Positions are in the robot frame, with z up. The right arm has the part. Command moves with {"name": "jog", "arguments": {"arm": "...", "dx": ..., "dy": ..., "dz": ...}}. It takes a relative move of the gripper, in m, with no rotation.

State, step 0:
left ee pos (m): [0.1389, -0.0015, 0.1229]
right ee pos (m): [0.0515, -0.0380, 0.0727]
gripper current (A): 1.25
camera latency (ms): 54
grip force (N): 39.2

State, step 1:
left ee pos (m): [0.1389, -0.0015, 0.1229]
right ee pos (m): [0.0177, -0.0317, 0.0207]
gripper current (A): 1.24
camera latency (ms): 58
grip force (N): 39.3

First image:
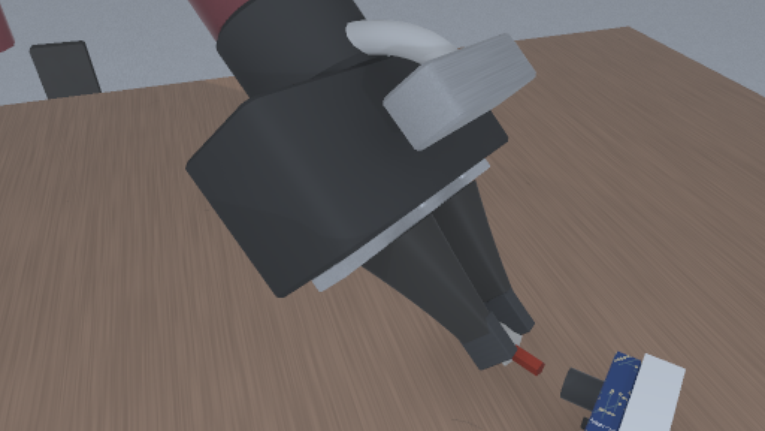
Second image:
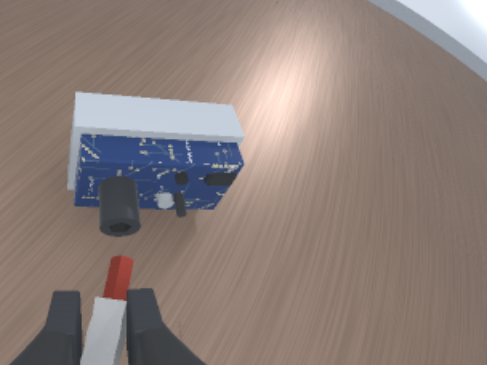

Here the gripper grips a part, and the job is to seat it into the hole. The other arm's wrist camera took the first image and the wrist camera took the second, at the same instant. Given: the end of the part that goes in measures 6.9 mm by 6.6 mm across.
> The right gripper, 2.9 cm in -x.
{"name": "jog", "arguments": {"arm": "right", "dx": -0.0290, "dy": 0.0000, "dz": 0.0000}}
